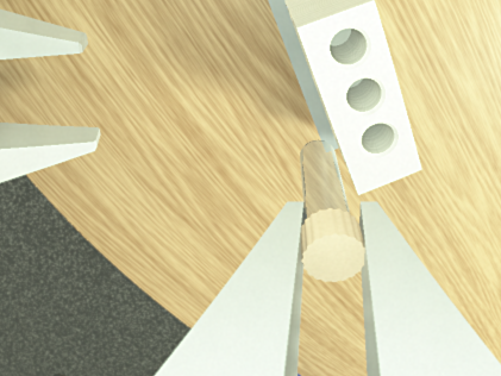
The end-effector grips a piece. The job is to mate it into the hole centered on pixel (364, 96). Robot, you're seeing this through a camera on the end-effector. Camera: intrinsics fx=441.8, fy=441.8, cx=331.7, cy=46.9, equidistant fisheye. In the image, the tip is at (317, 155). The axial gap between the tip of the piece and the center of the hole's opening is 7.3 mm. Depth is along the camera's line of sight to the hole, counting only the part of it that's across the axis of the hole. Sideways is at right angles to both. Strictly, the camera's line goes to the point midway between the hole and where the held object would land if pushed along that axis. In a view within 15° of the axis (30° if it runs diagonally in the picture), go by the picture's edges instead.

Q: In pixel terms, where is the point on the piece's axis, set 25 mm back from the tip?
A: (322, 186)
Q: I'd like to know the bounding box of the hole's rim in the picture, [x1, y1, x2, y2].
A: [347, 79, 382, 113]
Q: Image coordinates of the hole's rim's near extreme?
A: (358, 81)
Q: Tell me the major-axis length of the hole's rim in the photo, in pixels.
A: 37
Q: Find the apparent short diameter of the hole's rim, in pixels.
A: 32
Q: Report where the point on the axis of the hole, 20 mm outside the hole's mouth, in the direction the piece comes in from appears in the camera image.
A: (378, 117)
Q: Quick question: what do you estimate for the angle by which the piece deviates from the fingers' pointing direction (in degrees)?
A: 7
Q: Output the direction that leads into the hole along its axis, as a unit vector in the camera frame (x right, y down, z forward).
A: [-0.19, -0.28, 0.94]
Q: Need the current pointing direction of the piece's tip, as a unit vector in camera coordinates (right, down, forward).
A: [-0.10, -0.23, 0.97]
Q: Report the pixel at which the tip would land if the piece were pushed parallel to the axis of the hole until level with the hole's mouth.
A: (314, 146)
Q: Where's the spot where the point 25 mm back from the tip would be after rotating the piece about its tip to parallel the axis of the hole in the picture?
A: (328, 189)
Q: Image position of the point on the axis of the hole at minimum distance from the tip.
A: (369, 103)
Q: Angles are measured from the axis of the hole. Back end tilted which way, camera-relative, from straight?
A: Toward the camera.
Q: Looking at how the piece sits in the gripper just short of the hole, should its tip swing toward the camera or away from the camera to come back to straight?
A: Its tip should swing 5° toward the camera.
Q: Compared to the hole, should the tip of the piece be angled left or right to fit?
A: Left.
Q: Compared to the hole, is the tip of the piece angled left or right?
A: Right.
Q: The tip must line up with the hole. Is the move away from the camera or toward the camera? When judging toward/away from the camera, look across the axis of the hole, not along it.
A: toward
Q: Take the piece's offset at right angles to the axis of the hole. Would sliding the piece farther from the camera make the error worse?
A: Yes
